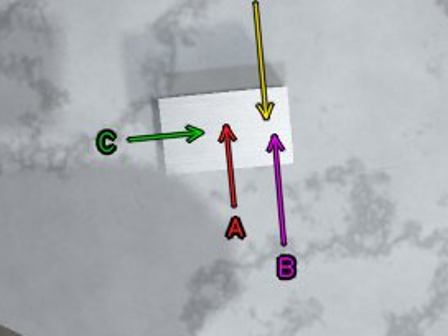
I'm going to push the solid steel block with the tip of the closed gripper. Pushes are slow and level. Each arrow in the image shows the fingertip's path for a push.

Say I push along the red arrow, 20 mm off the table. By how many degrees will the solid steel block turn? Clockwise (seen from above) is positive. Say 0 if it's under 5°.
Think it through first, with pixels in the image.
The push goes from [234, 205] to [226, 126].
In the image, it goes mostly up.
The center of mass is at [227, 128].
The push's line passes through the center of mass.
Pushing up, through the center of mass, slides it with almost no turn.
Answer: 0
